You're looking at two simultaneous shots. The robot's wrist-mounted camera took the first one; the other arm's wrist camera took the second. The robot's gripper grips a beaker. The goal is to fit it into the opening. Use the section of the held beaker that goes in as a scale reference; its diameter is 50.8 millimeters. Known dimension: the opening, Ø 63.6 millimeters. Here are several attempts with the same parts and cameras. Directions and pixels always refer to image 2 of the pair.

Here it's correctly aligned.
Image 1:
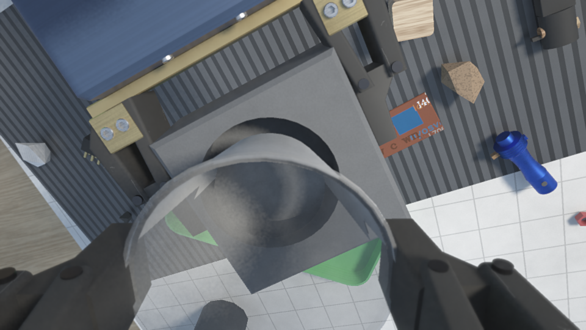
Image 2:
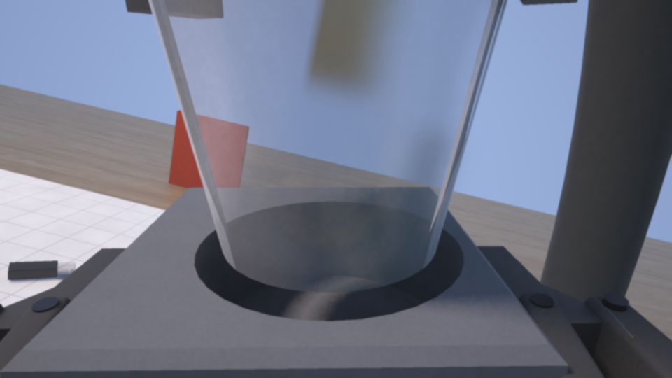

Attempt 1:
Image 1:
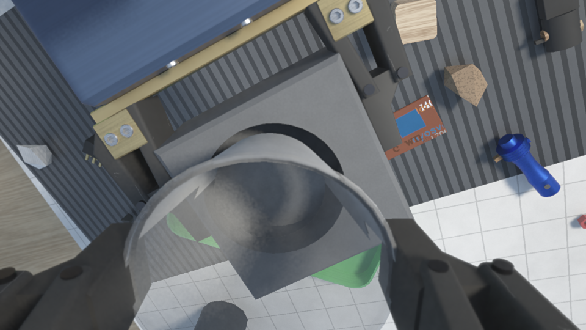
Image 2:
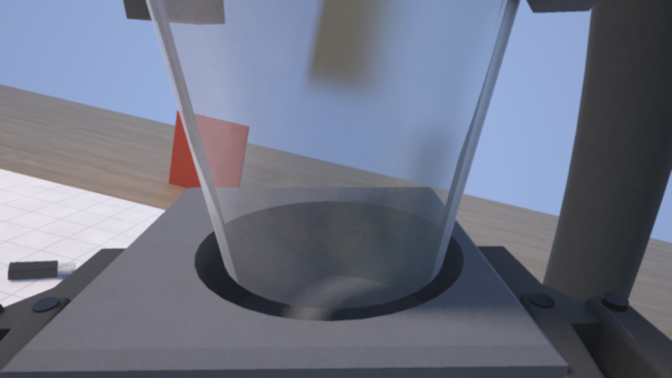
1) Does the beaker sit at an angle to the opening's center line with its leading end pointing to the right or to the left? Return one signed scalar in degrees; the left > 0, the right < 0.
0.0
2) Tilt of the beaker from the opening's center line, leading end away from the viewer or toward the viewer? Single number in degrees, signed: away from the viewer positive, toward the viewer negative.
0.0
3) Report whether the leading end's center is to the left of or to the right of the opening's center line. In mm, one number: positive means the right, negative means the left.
0.9
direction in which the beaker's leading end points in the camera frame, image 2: [0.00, 0.95, 0.30]
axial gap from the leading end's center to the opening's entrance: 0.1 mm

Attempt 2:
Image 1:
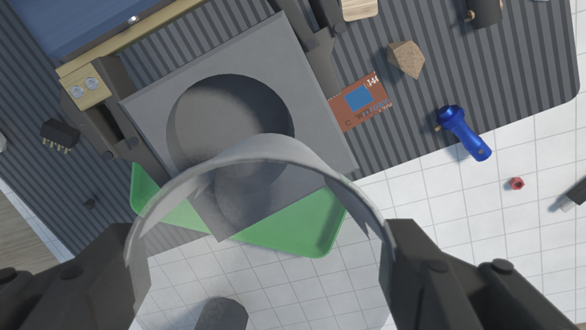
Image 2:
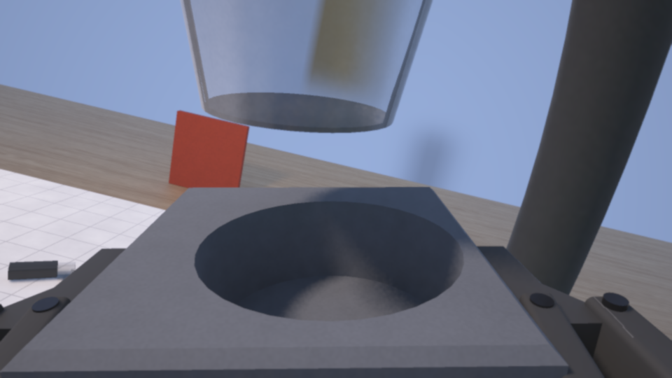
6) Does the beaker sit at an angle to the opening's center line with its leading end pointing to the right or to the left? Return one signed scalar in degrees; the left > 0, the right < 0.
5.0
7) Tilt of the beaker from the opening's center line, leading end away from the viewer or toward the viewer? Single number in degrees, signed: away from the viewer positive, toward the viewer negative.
2.9
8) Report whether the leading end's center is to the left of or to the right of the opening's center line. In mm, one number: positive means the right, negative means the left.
-7.2
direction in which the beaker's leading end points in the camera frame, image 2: [-0.09, 0.93, 0.34]
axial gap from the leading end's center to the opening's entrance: 29.8 mm

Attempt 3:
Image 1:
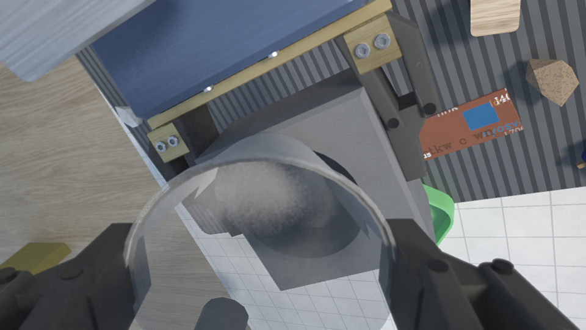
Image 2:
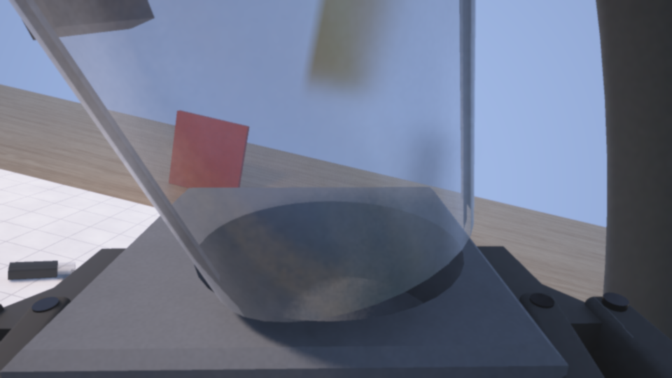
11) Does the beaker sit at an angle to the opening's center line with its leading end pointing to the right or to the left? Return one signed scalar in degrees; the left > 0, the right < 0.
-16.1
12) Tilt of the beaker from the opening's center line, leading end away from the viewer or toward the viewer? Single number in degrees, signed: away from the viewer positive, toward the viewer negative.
0.9
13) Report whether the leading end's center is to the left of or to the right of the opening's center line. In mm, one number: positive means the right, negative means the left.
2.5
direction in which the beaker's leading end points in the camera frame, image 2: [0.28, 0.91, 0.31]
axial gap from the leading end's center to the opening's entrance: 9.8 mm

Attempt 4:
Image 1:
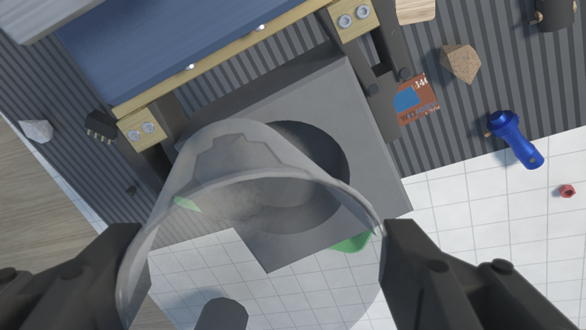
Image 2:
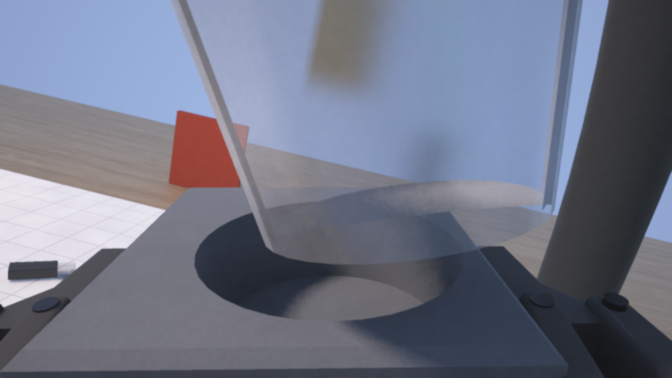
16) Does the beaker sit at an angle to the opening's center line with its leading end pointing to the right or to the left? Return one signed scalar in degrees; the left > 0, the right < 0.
-9.4
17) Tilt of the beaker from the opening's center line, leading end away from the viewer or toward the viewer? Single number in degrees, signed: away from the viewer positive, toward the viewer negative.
-7.3
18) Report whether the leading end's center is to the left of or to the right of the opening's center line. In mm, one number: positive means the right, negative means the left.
14.8
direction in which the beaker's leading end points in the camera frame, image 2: [0.15, 0.97, 0.17]
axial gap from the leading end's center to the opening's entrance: 16.5 mm
